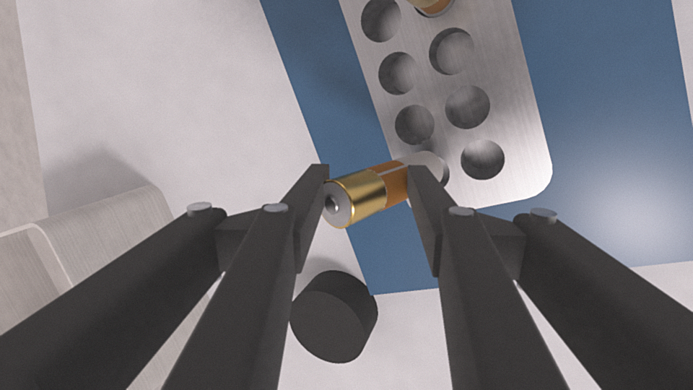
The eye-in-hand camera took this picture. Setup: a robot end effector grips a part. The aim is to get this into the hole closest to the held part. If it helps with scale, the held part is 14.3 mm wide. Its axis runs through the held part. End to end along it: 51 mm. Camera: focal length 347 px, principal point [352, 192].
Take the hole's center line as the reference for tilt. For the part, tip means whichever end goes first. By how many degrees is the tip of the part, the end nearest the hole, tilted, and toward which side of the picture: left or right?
20.0° to the right
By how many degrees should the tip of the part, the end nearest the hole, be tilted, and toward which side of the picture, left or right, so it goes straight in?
20.0° to the left
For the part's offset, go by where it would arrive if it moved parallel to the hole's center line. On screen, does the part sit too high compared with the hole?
Yes
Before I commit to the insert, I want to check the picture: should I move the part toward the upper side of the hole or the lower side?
Move it toward the lower side in the picture.
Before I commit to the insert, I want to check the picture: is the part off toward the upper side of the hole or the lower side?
It's off toward the upper side in the picture.
